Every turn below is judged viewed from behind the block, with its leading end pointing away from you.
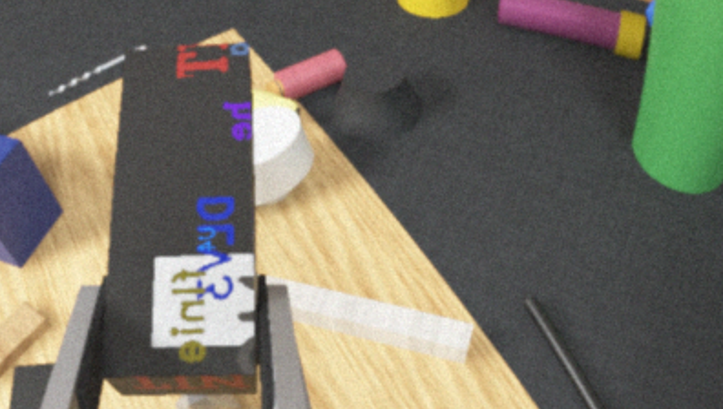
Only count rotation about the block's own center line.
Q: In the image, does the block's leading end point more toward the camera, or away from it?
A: Away

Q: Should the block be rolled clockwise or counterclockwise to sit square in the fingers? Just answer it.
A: Clockwise

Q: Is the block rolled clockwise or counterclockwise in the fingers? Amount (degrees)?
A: Counterclockwise, 5°
